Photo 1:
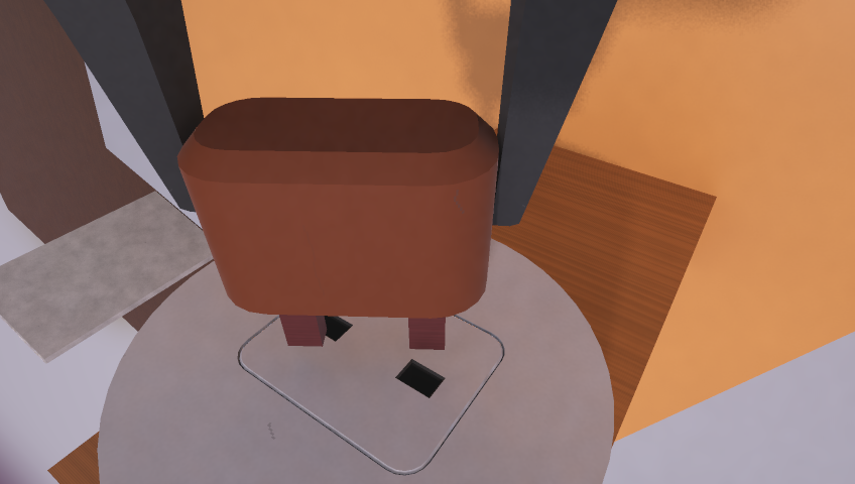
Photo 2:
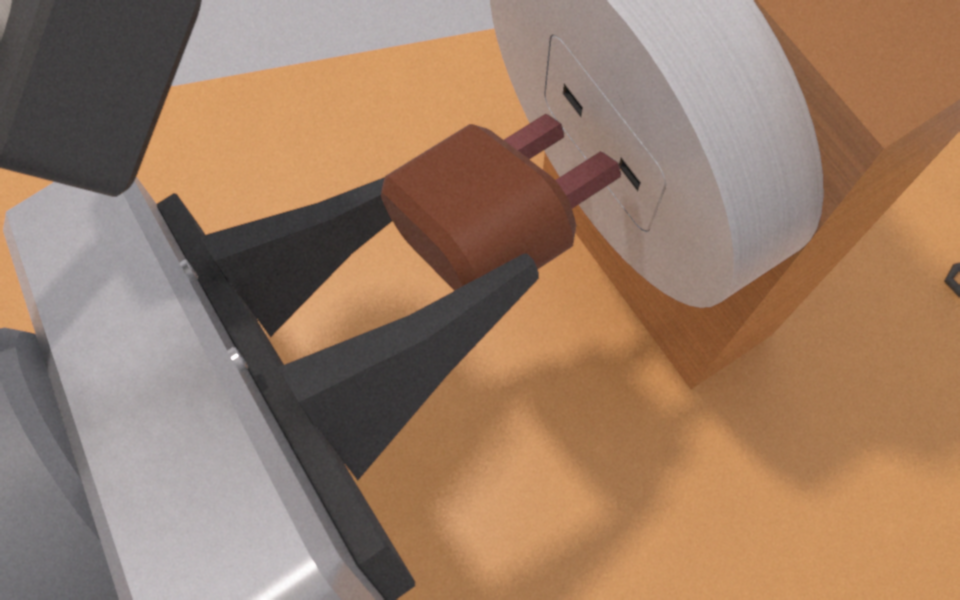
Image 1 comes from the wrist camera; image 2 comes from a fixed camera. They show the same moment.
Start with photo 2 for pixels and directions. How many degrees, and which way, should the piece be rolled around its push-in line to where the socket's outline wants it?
32° clockwise.
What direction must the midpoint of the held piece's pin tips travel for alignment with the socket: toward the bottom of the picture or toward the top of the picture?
Down
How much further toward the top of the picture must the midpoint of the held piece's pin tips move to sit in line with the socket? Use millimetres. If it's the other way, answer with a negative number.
-0.9
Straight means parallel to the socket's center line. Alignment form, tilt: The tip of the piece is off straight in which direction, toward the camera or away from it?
The tip is off straight by 2° away from the camera.
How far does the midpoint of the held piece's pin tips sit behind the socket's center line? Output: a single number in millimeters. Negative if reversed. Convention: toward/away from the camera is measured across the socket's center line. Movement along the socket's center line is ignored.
-1.5
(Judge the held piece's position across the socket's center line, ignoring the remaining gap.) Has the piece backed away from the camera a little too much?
No
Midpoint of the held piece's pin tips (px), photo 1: [367, 340]
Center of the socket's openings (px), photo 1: [373, 350]
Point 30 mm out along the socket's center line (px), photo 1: [365, 224]
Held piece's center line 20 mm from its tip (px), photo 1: [356, 259]
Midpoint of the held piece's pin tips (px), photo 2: [583, 142]
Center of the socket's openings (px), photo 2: [600, 137]
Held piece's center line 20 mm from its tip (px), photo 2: [510, 189]
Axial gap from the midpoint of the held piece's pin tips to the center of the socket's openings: 4.6 mm
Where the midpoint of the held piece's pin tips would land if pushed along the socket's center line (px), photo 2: [600, 132]
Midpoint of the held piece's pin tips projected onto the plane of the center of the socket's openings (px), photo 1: [368, 356]
